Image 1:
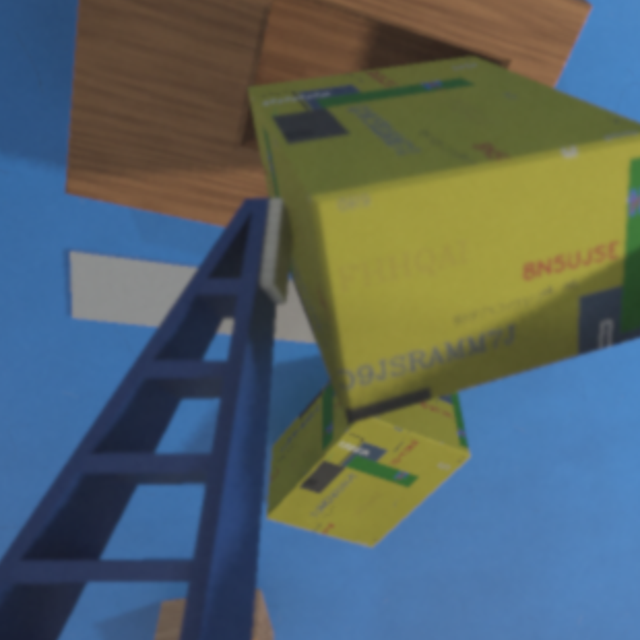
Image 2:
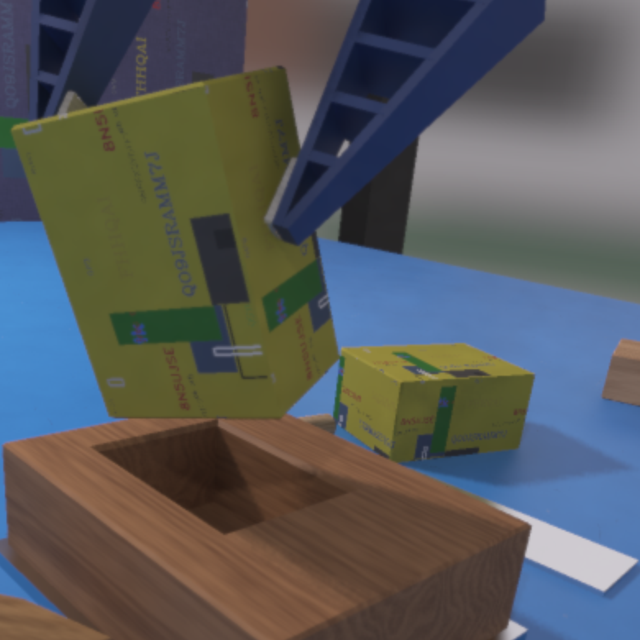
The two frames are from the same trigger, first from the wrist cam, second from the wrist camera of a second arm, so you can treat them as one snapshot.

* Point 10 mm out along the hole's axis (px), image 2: [222, 433]
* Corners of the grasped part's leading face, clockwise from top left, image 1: [251, 89], [469, 59], [476, 196], [279, 236]
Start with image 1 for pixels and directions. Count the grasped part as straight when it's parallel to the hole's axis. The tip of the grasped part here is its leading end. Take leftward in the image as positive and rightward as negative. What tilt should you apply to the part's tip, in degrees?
-14°
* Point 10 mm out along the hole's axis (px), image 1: [372, 124]
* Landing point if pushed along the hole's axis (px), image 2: [221, 467]
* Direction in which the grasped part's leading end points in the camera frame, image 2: [0.20, 0.87, 0.45]
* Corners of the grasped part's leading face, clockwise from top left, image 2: [113, 418], [183, 366], [336, 362], [280, 419]
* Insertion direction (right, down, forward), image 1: [-0.14, -0.59, 0.80]
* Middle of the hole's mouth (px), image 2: [220, 467]
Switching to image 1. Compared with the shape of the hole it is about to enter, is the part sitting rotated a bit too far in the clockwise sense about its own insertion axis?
No
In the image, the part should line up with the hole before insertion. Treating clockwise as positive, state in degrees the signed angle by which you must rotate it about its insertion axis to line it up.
+21°
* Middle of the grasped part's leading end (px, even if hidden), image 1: [374, 148]
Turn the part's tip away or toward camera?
toward
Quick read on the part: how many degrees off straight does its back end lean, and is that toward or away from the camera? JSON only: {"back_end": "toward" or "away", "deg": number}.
{"back_end": "toward", "deg": 11}
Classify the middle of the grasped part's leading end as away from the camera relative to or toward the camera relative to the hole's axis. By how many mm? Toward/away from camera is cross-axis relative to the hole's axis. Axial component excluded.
Away, 0.2 mm
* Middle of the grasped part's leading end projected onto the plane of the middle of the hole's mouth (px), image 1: [370, 107]
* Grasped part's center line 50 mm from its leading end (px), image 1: [453, 227]
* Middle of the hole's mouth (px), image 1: [370, 106]
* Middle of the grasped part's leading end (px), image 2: [226, 389]
